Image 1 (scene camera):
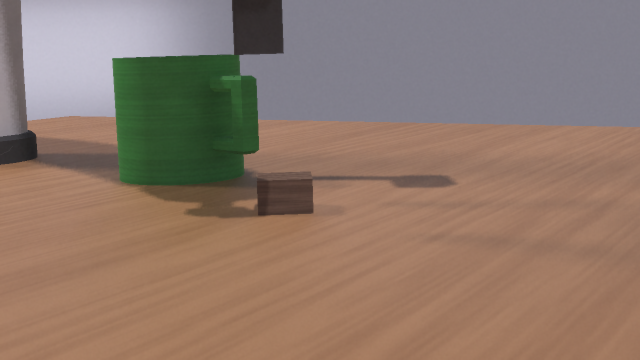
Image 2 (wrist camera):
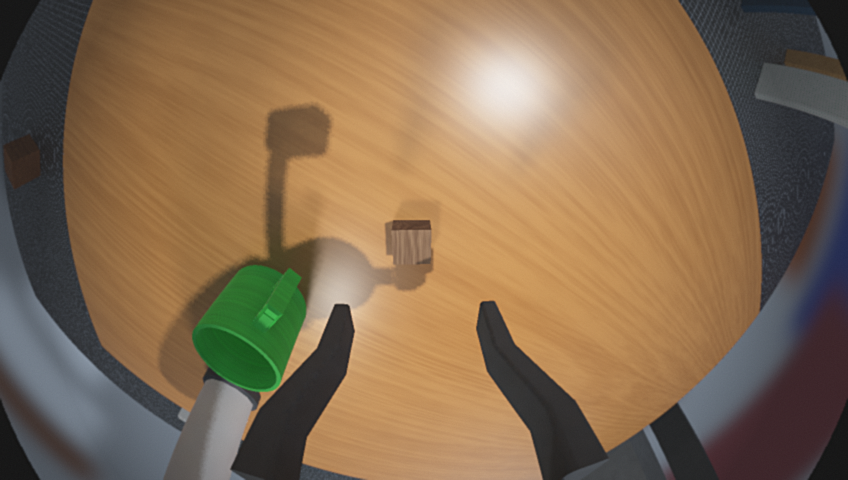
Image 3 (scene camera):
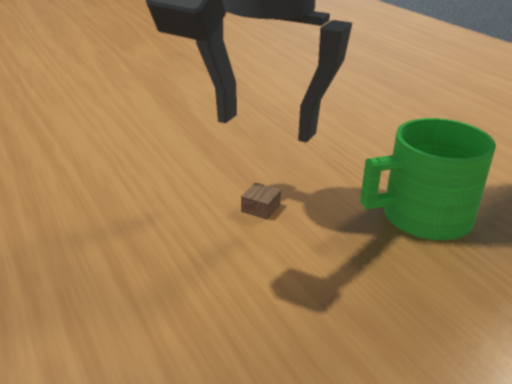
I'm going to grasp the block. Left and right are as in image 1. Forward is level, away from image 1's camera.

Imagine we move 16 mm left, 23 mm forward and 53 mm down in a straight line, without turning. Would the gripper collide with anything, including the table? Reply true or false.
false
